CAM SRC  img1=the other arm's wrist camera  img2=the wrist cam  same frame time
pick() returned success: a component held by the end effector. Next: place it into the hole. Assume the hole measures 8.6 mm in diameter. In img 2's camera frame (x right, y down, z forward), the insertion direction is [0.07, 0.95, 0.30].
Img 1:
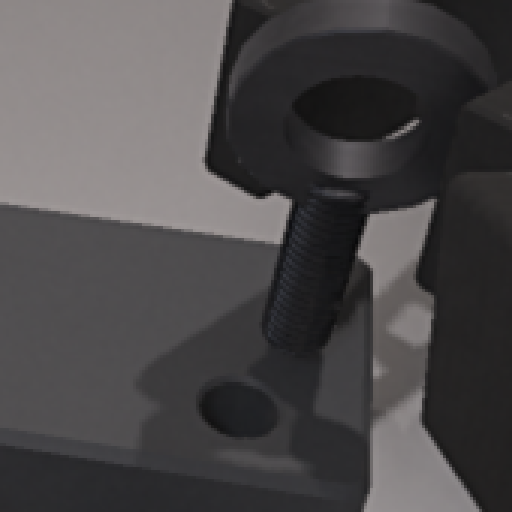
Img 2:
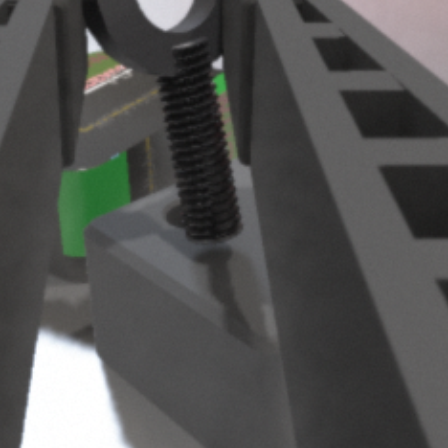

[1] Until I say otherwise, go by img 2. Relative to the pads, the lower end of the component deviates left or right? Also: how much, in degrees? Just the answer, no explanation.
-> 10 deg right
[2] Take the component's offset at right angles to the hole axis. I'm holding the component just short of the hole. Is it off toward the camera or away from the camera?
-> It's off toward the camera.
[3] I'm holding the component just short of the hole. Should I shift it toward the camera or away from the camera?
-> I should shift it away from the camera.
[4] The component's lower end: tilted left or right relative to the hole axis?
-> Right
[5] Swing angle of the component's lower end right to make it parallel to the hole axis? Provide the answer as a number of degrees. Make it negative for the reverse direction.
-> -7
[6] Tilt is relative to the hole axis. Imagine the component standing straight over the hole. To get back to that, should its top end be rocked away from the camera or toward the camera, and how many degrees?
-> Toward the camera, 9 degrees.
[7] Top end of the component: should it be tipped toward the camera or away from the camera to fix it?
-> toward
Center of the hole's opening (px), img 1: [240, 406]
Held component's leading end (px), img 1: [295, 329]
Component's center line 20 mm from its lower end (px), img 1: [329, 211]
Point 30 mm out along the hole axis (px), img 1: [290, 184]
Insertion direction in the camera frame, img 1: [-0.02, 0.73, 0.69]
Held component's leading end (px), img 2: [214, 233]
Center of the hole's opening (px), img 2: [194, 212]
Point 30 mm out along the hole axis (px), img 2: [181, 15]
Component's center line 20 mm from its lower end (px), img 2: [187, 88]
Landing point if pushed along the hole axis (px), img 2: [215, 252]
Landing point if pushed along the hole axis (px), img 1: [291, 349]
